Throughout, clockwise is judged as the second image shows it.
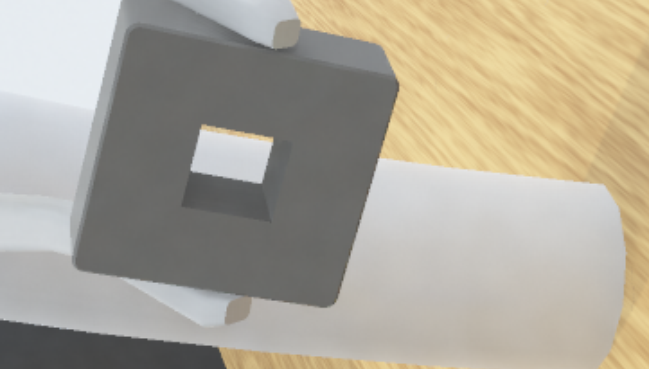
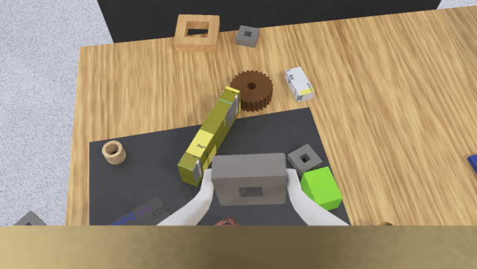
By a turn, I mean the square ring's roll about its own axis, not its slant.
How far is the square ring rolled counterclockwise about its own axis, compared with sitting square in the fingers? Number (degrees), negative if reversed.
+5
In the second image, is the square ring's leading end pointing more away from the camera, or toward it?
away
